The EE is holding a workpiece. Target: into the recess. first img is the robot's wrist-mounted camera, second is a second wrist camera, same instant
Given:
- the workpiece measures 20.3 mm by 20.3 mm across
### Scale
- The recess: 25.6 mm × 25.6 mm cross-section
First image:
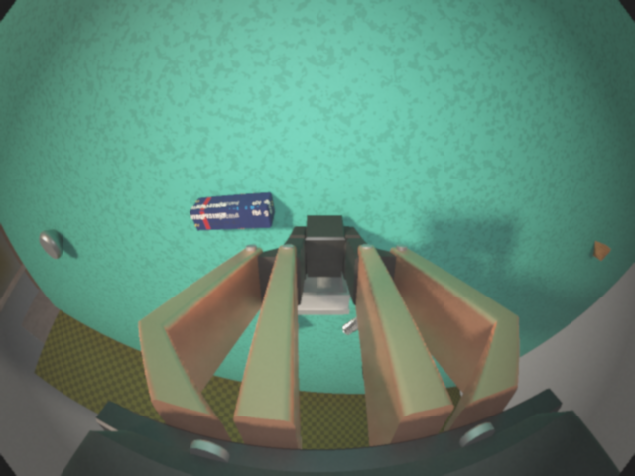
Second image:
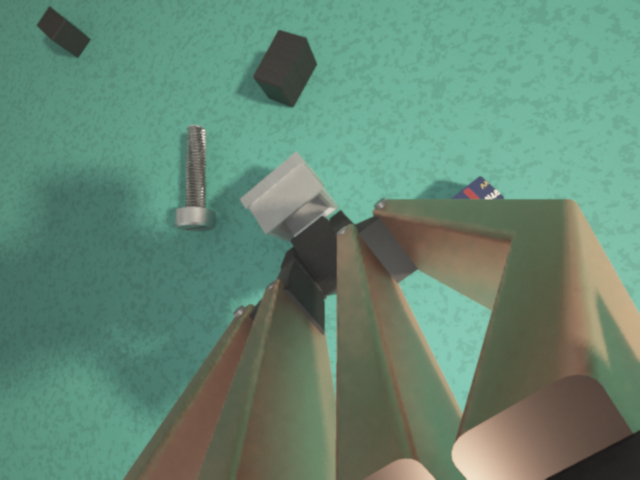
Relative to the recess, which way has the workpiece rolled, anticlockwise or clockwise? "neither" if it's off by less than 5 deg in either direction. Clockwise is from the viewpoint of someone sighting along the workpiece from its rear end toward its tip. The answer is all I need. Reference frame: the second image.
neither
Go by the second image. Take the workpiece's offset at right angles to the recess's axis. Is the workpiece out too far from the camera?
Yes
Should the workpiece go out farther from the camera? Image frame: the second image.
No
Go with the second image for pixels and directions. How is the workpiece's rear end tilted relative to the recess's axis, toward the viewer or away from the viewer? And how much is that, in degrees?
0 deg
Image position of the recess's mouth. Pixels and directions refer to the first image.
(322, 273)
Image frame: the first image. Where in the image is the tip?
(323, 265)
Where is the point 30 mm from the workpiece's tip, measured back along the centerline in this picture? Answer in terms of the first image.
(324, 228)
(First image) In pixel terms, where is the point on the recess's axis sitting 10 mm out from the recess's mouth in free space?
(322, 263)
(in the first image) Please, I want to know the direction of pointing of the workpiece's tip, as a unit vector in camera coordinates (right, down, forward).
[0.00, 0.74, 0.68]
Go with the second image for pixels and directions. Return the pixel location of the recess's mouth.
(305, 219)
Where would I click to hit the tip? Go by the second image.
(312, 231)
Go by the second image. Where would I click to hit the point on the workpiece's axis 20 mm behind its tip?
(334, 262)
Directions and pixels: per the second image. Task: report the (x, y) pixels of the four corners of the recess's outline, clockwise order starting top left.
(275, 230), (317, 197), (331, 210), (295, 238)
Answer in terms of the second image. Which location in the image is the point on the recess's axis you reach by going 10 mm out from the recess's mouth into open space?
(316, 234)
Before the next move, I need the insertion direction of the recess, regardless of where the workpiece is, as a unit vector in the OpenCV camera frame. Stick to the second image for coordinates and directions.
[-0.55, -0.79, 0.29]
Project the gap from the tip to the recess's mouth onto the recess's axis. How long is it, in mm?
6.7 mm
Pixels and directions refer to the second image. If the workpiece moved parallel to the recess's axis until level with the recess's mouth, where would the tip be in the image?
(305, 220)
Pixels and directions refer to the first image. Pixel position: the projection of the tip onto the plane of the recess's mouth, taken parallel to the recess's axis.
(323, 272)
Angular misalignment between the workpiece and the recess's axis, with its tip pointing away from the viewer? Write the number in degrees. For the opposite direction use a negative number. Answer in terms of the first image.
0
